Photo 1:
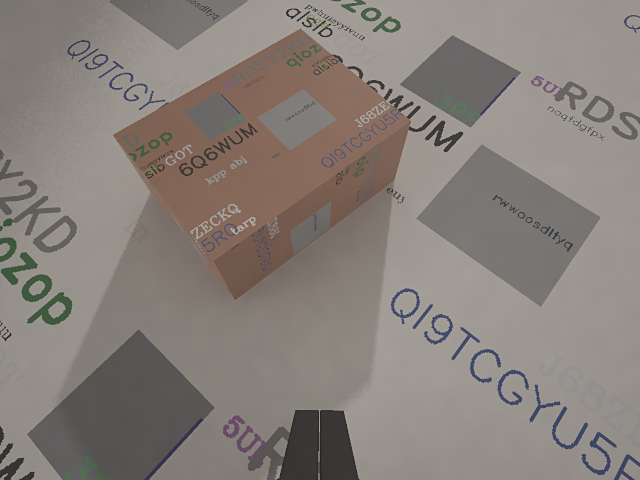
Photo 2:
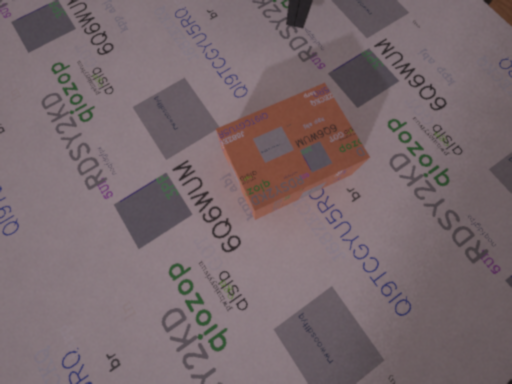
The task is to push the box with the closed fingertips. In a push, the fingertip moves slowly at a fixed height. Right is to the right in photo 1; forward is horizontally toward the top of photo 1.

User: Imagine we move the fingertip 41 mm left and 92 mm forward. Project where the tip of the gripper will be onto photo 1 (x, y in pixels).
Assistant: (198, 142)

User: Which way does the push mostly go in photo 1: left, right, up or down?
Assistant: up

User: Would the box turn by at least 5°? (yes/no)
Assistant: yes

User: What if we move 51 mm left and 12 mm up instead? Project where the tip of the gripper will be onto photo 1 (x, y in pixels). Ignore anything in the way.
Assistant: (87, 444)

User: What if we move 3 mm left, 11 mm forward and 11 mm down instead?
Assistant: (309, 401)
